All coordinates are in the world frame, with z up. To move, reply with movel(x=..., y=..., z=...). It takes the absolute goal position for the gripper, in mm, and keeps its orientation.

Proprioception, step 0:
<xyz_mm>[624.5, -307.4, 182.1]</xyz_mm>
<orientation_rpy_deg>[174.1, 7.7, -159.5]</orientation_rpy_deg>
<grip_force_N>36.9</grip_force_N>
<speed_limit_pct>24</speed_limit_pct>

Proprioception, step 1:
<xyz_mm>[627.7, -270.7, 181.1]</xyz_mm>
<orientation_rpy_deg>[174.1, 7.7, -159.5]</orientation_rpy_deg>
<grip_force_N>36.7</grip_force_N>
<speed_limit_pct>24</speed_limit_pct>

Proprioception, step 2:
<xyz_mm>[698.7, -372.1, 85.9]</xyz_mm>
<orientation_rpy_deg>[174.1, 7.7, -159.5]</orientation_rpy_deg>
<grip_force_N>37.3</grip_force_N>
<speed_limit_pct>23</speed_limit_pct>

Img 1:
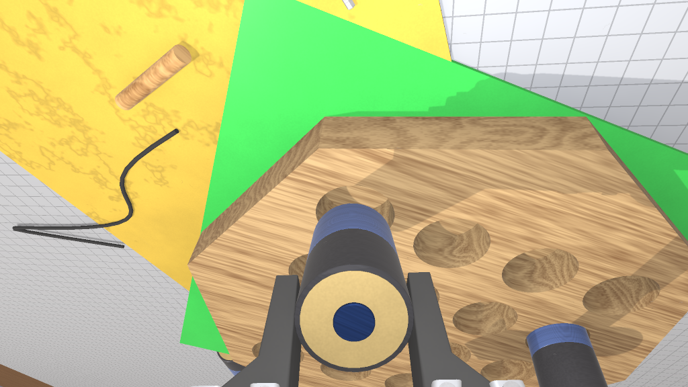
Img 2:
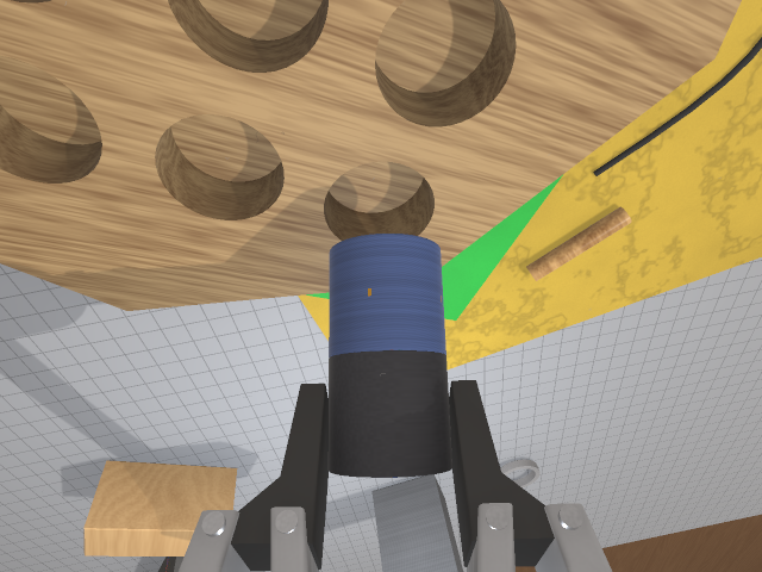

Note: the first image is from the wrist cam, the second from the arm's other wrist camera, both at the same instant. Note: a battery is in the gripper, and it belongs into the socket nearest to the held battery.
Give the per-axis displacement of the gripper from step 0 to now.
[74.2, -64.7, -96.2]
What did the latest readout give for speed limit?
23%
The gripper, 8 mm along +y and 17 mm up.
movel(x=698.7, y=-364.1, z=102.9)
